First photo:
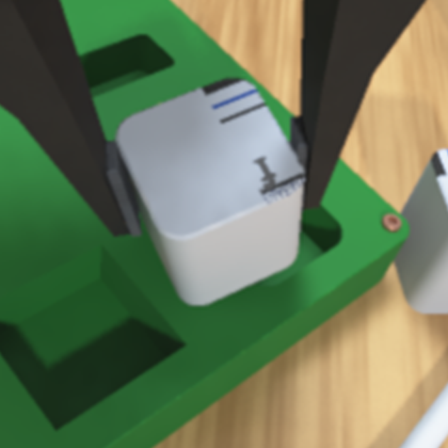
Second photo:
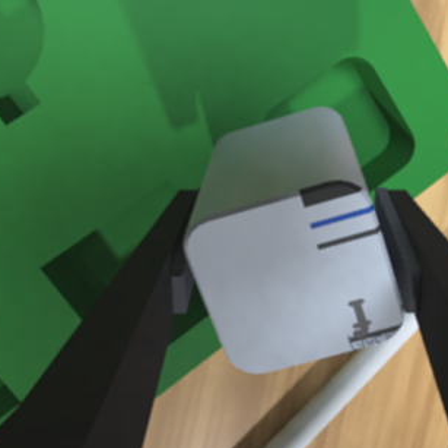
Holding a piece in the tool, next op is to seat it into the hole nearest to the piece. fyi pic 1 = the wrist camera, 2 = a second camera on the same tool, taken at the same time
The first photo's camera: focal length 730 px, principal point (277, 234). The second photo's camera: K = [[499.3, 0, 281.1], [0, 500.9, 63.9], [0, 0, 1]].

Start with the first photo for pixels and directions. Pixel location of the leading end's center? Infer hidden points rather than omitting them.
(219, 233)

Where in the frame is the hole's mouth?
(267, 220)

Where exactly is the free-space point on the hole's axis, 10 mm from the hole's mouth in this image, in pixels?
(275, 195)

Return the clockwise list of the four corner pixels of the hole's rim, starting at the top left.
(178, 204), (271, 155), (352, 235), (261, 295)

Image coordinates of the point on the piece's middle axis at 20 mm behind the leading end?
(214, 192)

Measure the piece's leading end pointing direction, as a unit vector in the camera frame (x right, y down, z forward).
[-0.01, 0.43, 0.90]

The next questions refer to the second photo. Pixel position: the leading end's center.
(291, 179)

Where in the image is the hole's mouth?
(341, 137)

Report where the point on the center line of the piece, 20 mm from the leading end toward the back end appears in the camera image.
(293, 228)

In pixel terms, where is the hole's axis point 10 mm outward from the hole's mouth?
(357, 147)

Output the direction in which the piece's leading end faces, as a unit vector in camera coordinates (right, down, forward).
[0.00, -0.23, 0.97]

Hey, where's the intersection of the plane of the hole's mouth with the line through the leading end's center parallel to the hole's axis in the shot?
(286, 173)

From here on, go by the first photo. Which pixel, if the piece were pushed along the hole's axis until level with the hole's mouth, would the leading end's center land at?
(216, 245)

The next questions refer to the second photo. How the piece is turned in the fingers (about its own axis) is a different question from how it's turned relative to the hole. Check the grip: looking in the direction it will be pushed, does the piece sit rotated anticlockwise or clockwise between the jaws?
It sits rotated anticlockwise between the jaws.

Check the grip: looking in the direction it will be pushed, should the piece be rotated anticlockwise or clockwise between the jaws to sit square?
It should be rotated clockwise between the jaws.

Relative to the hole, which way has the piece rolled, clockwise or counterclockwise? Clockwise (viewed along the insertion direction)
clockwise

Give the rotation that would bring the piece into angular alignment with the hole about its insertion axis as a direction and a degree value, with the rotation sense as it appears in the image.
anticlockwise 14 deg

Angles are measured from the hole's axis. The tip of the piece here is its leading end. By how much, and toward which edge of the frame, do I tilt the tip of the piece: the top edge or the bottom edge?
10° toward the bottom edge

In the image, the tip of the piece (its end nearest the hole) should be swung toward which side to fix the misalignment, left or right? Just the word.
left

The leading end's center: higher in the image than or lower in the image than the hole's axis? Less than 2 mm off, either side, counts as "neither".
lower

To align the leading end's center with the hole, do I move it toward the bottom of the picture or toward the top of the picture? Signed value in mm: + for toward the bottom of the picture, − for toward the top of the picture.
-7.8

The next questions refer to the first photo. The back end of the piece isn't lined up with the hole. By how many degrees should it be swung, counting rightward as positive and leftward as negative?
+9°

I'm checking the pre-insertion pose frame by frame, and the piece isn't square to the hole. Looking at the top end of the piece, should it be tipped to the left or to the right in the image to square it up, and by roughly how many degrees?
To the right, about 9°
